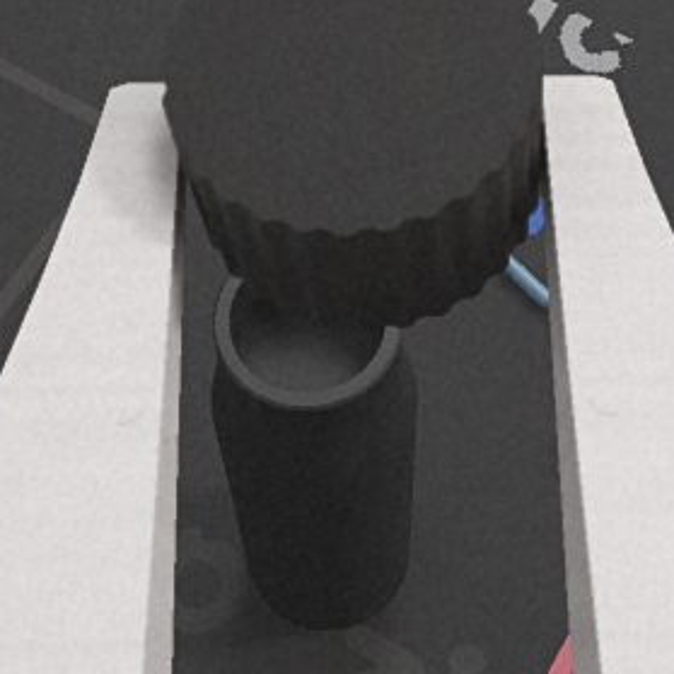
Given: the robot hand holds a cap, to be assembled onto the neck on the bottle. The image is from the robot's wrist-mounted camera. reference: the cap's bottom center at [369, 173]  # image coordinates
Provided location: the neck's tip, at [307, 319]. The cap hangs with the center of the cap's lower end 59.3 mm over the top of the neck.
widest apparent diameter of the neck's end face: 184 px
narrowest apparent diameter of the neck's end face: 168 px
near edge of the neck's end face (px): [311, 405]
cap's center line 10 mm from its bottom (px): [358, 112]
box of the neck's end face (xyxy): [216, 236, 398, 405]
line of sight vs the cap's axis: 28.7°
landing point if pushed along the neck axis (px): [372, 420]
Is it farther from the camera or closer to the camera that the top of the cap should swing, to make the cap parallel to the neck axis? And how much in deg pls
1.0° closer
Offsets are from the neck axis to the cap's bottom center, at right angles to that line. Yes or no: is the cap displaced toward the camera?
Yes
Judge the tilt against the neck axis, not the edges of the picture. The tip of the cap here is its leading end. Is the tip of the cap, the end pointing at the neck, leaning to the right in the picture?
Yes
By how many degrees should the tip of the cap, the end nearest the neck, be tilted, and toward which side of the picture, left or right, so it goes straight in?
4.3° to the left
